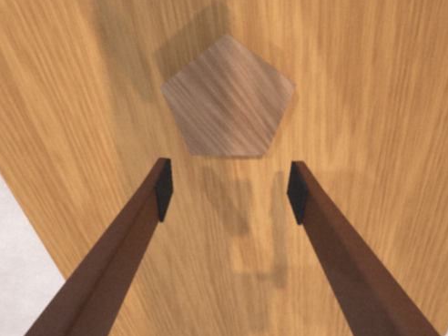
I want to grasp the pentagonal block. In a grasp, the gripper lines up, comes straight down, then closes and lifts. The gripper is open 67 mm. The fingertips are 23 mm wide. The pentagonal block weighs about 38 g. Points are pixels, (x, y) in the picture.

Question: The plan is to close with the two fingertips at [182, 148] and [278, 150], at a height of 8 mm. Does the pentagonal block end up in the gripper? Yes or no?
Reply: Yes
